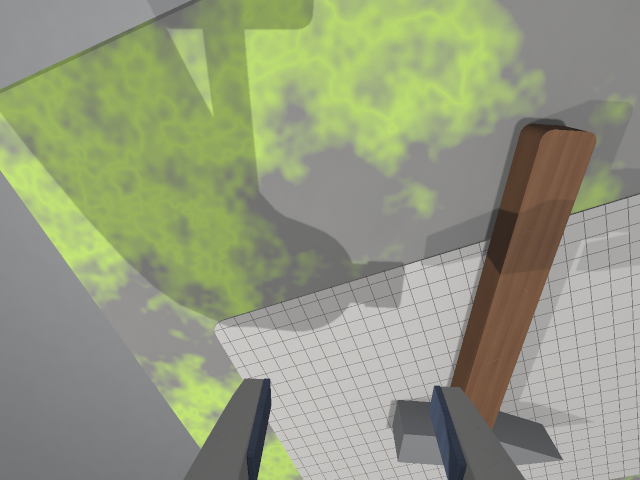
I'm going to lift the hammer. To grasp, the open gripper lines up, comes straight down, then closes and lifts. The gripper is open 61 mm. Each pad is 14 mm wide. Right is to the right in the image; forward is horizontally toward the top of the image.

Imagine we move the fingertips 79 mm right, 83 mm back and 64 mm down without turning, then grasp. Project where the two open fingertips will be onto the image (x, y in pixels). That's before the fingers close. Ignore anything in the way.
(419, 413) and (518, 417)

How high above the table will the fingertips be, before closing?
7 mm

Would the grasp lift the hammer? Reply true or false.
false
